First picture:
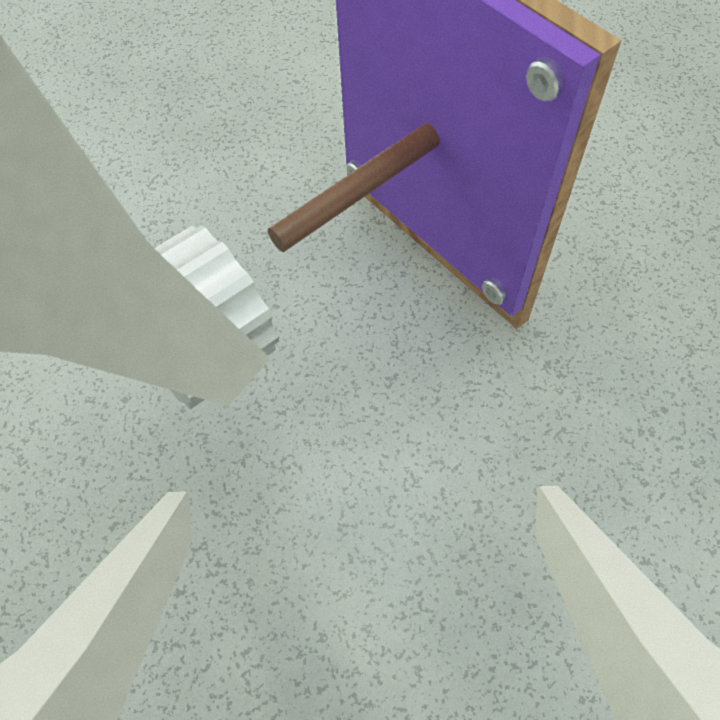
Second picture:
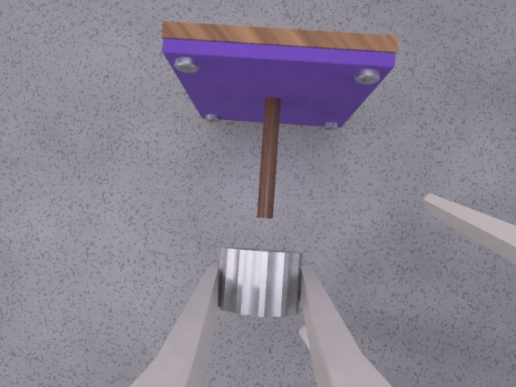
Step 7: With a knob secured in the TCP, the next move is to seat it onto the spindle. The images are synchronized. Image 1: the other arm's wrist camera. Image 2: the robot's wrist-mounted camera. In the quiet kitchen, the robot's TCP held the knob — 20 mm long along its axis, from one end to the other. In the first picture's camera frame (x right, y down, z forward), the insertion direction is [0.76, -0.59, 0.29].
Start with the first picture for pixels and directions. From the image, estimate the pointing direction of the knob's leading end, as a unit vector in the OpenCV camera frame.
[0.76, -0.56, 0.33]

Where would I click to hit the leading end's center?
(233, 289)

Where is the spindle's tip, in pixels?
(276, 240)

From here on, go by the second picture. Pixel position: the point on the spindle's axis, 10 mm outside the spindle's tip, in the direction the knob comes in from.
(262, 248)

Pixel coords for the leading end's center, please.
(262, 250)

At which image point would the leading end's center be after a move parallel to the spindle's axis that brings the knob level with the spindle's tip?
(264, 218)

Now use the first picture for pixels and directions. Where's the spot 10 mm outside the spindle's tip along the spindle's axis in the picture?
(233, 269)

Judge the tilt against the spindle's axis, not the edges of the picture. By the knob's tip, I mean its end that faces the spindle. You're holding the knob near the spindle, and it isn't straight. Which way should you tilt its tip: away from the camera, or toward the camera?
toward

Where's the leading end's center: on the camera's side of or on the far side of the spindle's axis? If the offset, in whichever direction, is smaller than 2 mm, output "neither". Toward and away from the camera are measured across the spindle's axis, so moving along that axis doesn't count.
far side

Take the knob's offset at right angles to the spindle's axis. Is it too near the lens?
No

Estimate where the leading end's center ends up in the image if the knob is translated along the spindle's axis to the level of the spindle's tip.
(279, 258)

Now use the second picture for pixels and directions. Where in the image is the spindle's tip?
(264, 218)

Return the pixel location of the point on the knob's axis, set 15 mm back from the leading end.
(259, 294)

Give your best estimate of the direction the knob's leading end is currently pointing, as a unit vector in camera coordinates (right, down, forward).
[0.07, -0.99, 0.11]

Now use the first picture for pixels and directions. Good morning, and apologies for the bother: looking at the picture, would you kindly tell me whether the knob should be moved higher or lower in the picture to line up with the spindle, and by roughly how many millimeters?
Higher, by 3.1 mm

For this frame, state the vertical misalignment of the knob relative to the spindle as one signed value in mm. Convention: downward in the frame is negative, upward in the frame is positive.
-3.1 mm

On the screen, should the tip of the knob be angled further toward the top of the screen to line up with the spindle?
Yes
